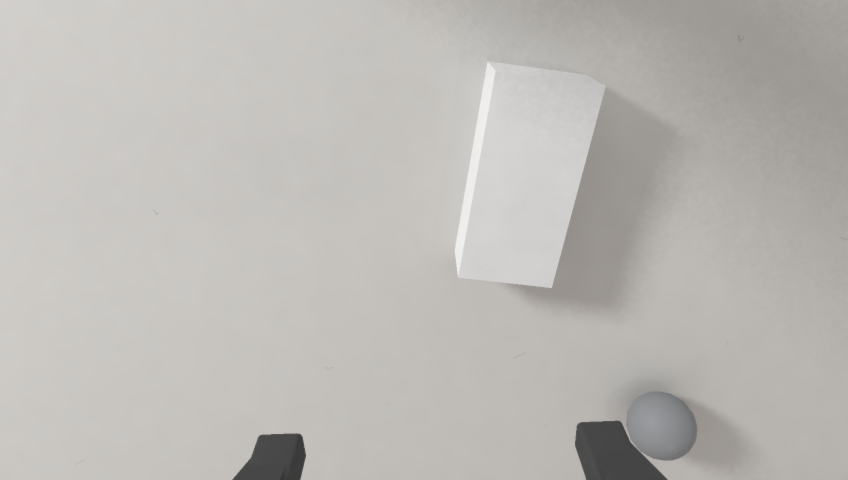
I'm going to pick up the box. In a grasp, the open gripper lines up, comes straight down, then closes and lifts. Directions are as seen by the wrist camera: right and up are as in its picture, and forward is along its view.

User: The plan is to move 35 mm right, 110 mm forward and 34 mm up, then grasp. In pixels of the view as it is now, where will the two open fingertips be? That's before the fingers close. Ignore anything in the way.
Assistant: (443, 267) and (587, 261)

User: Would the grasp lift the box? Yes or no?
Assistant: Yes

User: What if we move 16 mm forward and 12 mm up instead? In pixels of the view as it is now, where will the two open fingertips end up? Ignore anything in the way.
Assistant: (317, 375) and (558, 365)

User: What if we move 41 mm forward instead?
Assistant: (334, 393) and (537, 385)

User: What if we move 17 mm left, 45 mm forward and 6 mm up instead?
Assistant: (281, 372) and (479, 364)

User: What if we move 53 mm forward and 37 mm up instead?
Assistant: (340, 268) and (530, 260)

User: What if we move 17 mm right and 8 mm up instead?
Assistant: (378, 410) and (649, 399)

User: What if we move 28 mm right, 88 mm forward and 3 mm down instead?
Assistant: (427, 367) and (585, 360)

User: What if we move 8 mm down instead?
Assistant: (304, 479) and (575, 469)
